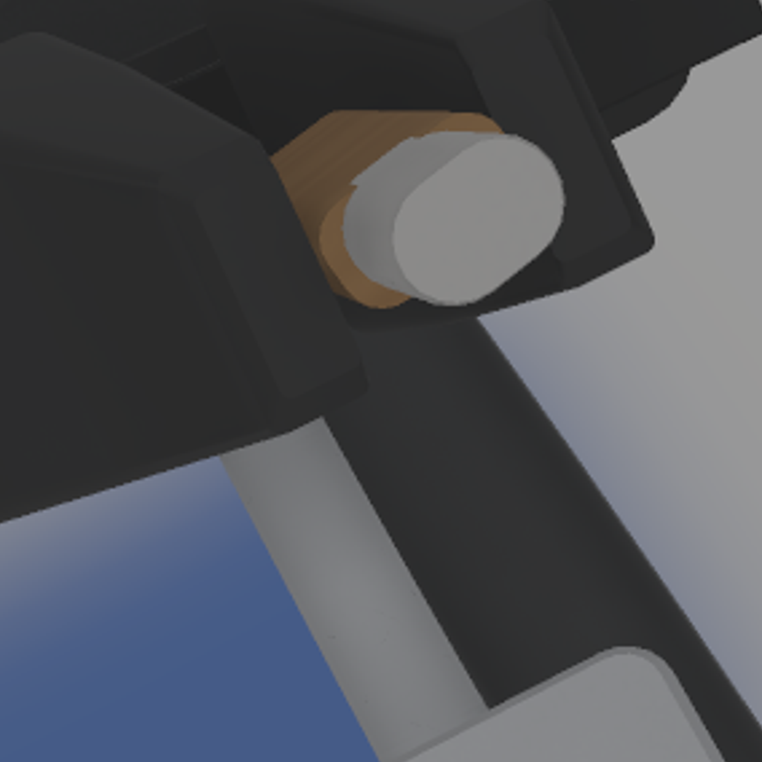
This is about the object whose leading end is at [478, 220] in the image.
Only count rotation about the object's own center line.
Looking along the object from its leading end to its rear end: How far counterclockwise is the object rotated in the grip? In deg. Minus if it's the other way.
+12
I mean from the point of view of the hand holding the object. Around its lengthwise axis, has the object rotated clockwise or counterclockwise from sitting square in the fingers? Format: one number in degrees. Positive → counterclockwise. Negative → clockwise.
-12
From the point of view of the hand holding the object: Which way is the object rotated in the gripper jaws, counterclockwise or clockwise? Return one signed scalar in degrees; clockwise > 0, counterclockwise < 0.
+12
